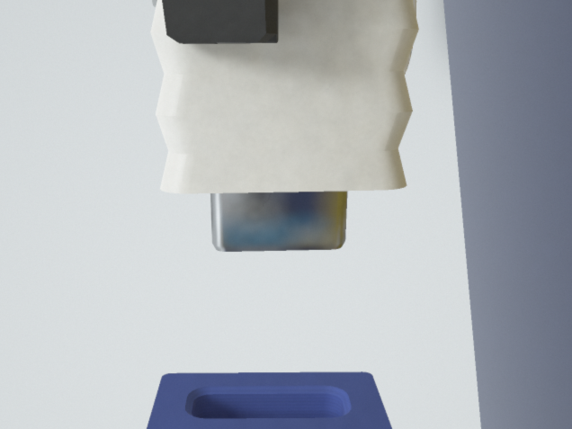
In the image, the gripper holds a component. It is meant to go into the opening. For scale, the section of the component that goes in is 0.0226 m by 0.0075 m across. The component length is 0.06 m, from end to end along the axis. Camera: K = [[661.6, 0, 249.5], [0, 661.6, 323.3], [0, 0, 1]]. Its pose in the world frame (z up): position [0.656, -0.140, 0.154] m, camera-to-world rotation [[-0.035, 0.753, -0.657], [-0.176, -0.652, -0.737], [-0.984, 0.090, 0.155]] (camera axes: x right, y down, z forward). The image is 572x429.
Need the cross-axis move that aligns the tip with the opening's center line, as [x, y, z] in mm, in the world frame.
[16.9, 8.7, 0.1]
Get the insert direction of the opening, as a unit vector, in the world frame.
[0.45, -0.88, 0.13]
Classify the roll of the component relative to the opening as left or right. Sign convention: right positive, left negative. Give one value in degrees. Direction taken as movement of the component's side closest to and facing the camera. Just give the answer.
2
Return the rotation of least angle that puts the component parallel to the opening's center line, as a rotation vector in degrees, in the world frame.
[0, 0, 0]
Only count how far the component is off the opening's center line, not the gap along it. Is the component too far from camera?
Yes
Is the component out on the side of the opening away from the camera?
Yes
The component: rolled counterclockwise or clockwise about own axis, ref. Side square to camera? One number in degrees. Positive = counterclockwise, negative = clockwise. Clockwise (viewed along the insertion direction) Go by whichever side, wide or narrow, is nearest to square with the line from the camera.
4
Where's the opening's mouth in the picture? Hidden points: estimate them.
[267, 401]
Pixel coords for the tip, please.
[278, 245]
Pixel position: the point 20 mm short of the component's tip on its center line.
[278, 124]
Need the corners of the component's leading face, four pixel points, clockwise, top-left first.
[215, 241], [337, 238], [343, 249], [215, 252]
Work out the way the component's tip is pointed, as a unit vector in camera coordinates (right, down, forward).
[0.01, 0.93, 0.37]
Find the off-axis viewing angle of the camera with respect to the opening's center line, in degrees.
61
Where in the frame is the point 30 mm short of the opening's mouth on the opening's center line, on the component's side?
[267, 211]
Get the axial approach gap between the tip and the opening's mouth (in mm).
20.0
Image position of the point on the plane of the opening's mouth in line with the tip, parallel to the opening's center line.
[277, 351]
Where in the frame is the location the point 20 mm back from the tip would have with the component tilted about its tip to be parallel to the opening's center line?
[278, 124]
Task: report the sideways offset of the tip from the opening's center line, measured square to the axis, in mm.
19.0
